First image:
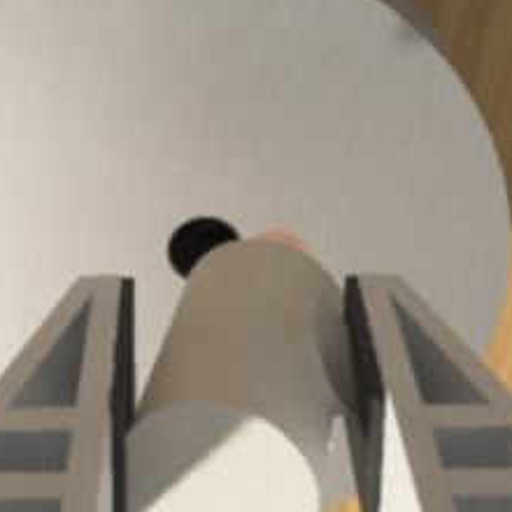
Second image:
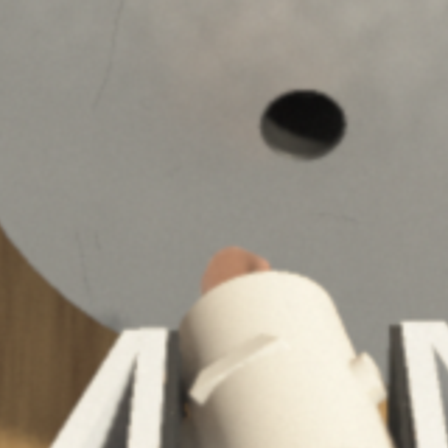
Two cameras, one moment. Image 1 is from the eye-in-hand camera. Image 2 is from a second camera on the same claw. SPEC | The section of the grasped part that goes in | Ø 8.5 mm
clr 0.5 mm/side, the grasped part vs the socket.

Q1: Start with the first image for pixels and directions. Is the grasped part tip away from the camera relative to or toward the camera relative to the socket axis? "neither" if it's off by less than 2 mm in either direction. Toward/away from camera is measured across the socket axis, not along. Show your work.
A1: The first image: tip at (282, 247), socket at (205, 250)
The second image: tip at (229, 264), socket at (303, 125)
Let g be the gap along the axis, d the offset away from the first image's camera, and s the offset to the right in the first image
s ≈ 9.7 mm
In the first image it looks -0.2 mm out along the axis: 0.53 g + 0.84 d - 0.05 s = -0.2
In the second image it looks 15.4 mm out along the axis: 0.56 g - 0.82 d + 0.04 s = 15.4
Solving: g = 14.2 mm, d = -8.6 mm
So: Toward
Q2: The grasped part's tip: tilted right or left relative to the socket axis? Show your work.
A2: Tip at (282, 247)
30 mm back along its center line: (235, 419)
If it were straight, that would be at (307, 422)
The difference has a component of 72.0 px left
At about 10.52 px/mm, that's 72.0 / 10.52 = 6.8 mm
Its tail end leans asin(6.8 / 30) = 13° that way, so its tip points right
So: Right
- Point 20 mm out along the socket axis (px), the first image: (208, 346)
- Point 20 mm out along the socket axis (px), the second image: (308, 230)
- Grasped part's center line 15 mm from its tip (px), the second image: (260, 349)
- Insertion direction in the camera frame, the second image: [-0.02, -0.64, 0.77]
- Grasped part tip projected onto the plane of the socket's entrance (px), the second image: (231, 190)
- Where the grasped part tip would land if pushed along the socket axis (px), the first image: (274, 187)
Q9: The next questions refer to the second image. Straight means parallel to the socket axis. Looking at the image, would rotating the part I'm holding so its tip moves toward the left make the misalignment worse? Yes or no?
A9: Yes
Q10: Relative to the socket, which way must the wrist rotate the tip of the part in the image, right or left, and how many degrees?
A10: Right, 13 degrees
